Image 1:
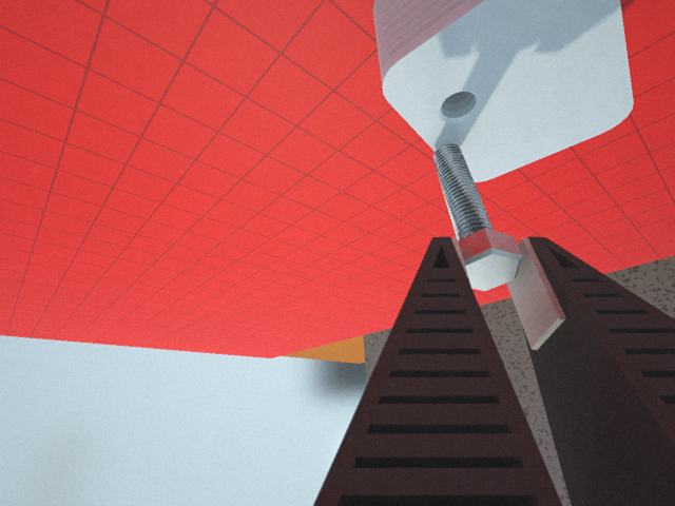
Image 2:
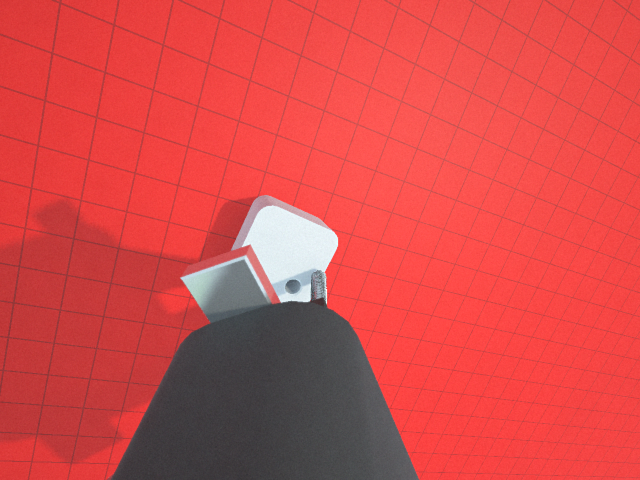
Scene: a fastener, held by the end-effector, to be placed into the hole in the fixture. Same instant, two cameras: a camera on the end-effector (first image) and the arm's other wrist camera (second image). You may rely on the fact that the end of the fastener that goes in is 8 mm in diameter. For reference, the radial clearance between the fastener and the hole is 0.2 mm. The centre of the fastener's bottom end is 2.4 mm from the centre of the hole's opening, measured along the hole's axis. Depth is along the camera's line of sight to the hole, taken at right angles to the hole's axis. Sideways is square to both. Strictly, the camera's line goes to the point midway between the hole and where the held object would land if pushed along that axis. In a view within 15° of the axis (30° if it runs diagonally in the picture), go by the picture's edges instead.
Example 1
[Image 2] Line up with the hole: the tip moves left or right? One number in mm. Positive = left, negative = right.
14.6
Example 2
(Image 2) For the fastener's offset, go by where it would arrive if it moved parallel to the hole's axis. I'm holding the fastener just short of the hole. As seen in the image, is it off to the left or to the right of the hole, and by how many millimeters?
To the right, 14.6 mm
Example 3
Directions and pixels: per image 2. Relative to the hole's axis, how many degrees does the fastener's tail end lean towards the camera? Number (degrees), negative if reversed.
-1.4
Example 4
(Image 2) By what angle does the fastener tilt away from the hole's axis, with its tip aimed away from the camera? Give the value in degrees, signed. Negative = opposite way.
-1.4
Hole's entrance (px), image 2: x=293, y=287
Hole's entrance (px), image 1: x=459, y=108
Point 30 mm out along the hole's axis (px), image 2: x=305, y=316
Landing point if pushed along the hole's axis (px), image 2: x=317, y=274
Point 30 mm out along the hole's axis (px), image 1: x=483, y=212
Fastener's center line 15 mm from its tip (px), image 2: x=318, y=292
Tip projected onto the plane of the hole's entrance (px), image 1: x=445, y=148
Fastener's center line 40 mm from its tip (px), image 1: x=485, y=264
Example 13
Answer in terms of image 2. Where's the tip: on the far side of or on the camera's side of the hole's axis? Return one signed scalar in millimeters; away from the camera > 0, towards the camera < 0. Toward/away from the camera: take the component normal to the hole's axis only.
-0.1
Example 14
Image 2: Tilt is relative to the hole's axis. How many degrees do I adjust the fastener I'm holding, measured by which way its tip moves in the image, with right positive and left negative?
-16.7°
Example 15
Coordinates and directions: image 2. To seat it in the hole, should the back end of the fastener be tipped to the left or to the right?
right
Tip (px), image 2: x=318, y=276
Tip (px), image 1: x=447, y=154
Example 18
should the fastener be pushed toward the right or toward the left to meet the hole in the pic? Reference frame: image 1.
toward the right
